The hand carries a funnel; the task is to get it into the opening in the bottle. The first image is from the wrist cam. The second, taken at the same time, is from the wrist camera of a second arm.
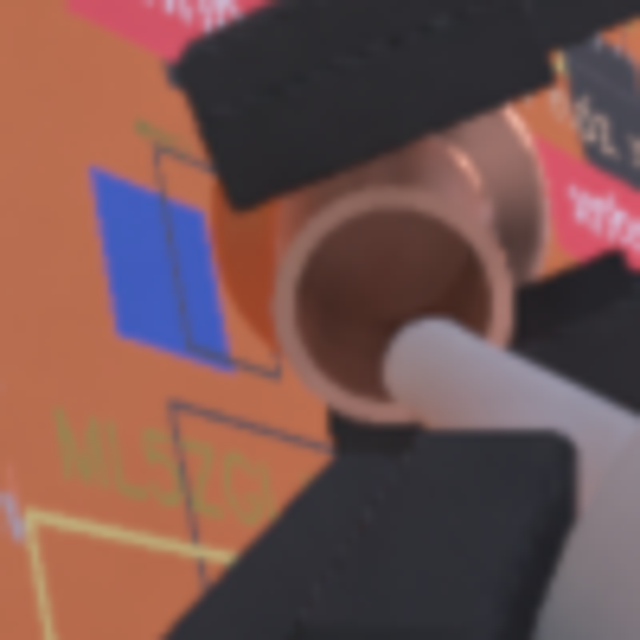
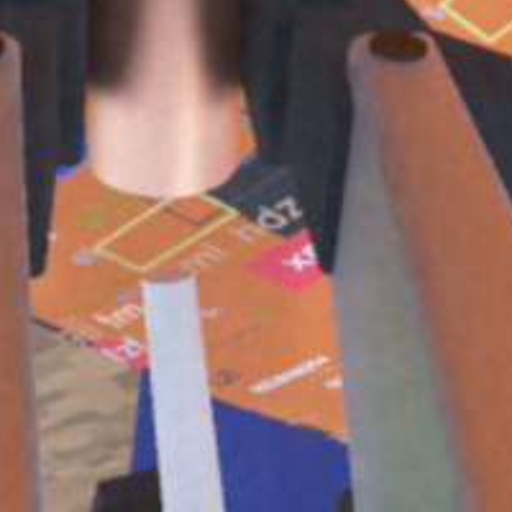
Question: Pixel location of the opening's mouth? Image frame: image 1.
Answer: [393, 306]
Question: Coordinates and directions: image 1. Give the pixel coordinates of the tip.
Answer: [429, 367]
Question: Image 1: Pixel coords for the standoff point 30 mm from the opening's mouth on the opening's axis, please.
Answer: [411, 424]
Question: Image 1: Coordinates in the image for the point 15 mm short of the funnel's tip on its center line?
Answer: [522, 425]
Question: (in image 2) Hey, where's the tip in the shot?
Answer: [167, 275]
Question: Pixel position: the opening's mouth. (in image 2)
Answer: [162, 158]
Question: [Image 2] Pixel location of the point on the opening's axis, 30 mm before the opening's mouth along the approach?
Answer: [156, 354]
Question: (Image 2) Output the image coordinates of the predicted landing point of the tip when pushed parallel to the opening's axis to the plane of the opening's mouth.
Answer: [171, 165]
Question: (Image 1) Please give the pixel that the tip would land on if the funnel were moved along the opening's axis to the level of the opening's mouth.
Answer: [418, 310]
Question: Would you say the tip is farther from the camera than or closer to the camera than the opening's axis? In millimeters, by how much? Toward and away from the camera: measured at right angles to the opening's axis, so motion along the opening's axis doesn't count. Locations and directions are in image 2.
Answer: 1 mm closer
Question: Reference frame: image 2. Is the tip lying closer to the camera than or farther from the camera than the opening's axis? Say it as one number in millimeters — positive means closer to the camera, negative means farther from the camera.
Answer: +1
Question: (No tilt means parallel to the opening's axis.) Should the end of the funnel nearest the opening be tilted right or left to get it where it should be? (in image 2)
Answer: right
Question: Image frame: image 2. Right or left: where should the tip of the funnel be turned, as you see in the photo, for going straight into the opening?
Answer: right
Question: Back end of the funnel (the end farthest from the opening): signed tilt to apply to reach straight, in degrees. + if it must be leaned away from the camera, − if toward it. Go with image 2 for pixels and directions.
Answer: 17°
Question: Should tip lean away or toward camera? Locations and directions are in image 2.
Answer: toward
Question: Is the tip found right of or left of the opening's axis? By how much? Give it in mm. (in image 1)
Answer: 2 mm right
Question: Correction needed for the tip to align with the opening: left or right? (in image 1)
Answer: left
